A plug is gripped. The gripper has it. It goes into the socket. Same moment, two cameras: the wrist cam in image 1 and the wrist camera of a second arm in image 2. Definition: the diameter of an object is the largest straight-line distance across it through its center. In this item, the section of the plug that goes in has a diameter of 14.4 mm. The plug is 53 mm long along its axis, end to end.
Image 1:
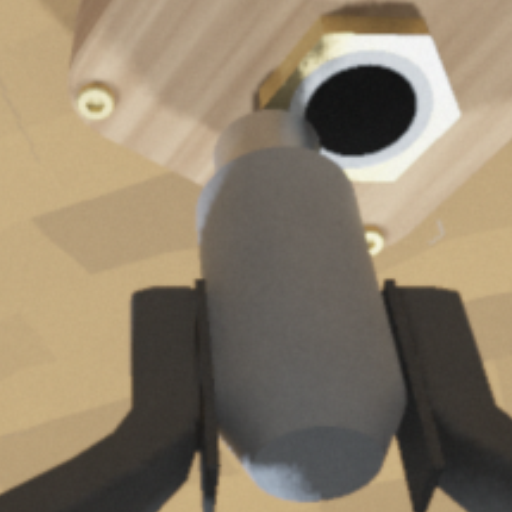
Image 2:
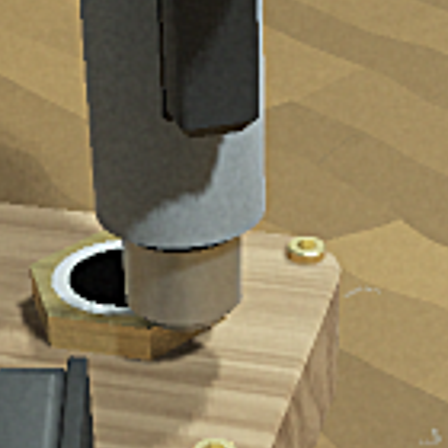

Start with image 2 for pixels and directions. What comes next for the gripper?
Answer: Tilt the plug's tail end 2° towards the camera, pivoting on its tip. Shift the plug 7.2 mm left and 11.2 mm away from the camera. Then push it straight in.
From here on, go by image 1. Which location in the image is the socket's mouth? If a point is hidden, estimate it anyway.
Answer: [360, 112]
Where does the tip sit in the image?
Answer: [264, 144]
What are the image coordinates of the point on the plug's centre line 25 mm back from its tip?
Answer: [285, 270]
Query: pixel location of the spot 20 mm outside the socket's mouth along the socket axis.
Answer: [381, 209]
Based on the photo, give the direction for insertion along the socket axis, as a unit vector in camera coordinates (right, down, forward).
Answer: [0.04, -0.72, 0.69]
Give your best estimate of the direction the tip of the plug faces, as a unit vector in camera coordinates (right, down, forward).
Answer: [0.00, -0.72, 0.69]
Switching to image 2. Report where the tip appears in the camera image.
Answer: [184, 310]
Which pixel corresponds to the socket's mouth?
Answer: [126, 276]
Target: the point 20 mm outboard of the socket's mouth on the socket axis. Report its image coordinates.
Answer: [118, 135]
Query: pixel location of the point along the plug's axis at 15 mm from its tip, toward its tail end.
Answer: [180, 201]
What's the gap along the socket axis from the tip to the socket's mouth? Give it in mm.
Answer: 1.3 mm
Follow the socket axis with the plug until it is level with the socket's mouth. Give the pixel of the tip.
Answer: [185, 319]
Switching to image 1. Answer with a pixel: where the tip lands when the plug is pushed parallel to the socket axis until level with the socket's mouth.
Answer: [264, 138]
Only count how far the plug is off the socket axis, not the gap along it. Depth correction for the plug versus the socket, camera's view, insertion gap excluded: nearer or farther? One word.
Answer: nearer
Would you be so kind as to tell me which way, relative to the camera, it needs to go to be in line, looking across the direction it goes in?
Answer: Toward the camera
